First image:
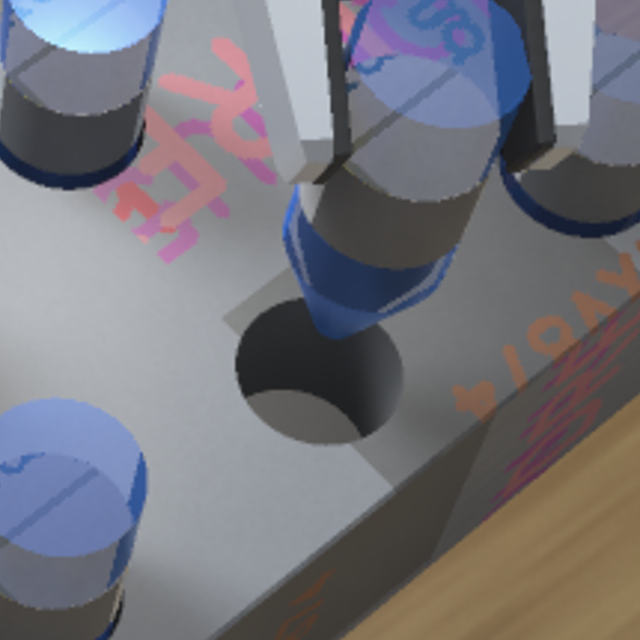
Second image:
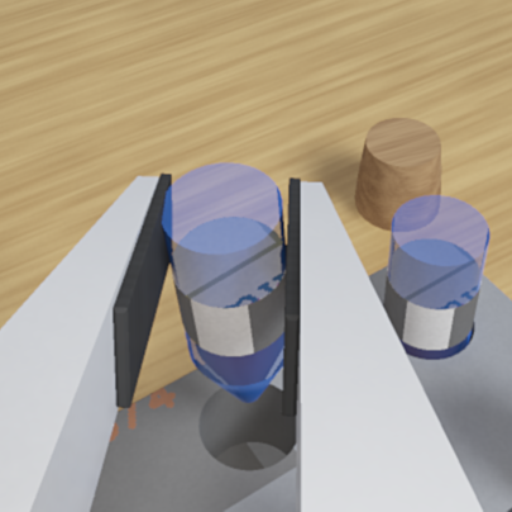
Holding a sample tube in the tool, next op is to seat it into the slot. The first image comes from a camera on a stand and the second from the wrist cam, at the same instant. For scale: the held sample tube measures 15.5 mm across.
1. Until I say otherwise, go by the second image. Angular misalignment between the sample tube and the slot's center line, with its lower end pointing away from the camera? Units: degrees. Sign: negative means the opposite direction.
+2
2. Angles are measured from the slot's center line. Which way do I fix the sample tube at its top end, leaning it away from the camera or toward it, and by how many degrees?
Away from the camera, 2°
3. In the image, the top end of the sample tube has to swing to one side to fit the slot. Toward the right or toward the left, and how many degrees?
Toward the right, 3°
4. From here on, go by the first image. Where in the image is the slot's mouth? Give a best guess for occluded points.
(319, 370)
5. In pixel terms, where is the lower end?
(334, 322)
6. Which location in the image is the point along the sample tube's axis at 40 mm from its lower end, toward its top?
(433, 71)
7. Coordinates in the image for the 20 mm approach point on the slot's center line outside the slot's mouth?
(355, 265)
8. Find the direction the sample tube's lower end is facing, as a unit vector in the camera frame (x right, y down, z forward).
[-0.10, 0.54, 0.84]
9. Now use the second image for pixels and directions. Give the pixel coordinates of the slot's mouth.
(249, 423)
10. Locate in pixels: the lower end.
(248, 391)
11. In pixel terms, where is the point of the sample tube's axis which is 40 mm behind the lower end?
(223, 220)
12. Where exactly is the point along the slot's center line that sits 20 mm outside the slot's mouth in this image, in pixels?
(245, 348)
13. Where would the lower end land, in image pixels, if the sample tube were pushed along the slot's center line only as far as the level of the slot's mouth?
(249, 424)
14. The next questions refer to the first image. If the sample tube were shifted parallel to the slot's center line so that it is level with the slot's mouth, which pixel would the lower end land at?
(318, 368)
